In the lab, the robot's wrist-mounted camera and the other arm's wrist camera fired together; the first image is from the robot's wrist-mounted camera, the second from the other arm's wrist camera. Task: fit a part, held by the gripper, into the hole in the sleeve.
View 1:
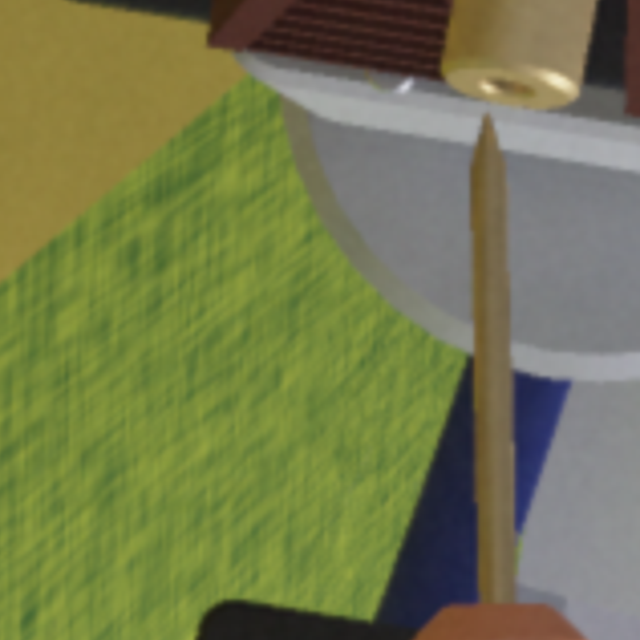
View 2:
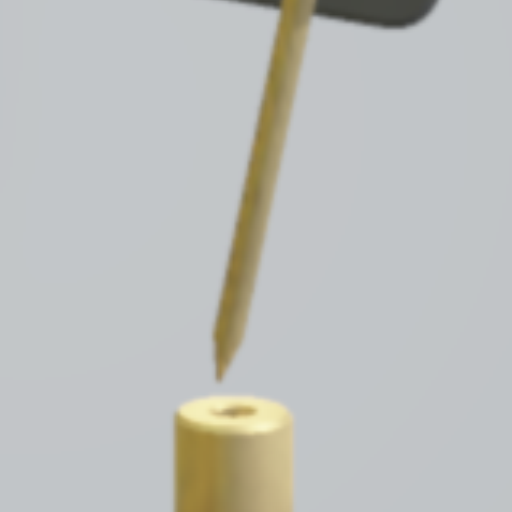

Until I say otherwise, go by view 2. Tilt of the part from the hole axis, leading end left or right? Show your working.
Leading end at [218, 381]
20 mm back along its center line: [280, 88]
If it were straight, that would be at [215, 82]
The difference has a component of 64.4 px right
At about 15.42 px/mm, that's 64.4 / 15.42 = 4.2 mm
Its rear end leans asin(4.2 / 20) = 12° that way, so its leading end points left
Answer: left
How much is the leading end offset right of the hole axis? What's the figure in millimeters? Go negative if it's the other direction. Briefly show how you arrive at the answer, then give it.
Leading end at [218, 381], hole at [232, 410]
Gap along the axis ≈ 1.8 mm
Pushed straight in, it lands at [218, 407]
Its miss has a component of 13.8 px left
Scale that way ≈ 15.13 px/mm
Offset = 13.8 / 15.13 = 0.9 mm
Answer: -0.9
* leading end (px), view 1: [486, 112]
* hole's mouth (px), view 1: [508, 88]
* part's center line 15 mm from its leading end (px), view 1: [493, 380]
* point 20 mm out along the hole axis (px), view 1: [440, 436]
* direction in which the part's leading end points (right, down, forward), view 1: [-0.02, -1.00, 0.07]
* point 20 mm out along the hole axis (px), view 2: [230, 111]
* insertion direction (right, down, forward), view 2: [0.02, 0.99, 0.12]
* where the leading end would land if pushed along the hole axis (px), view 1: [492, 82]
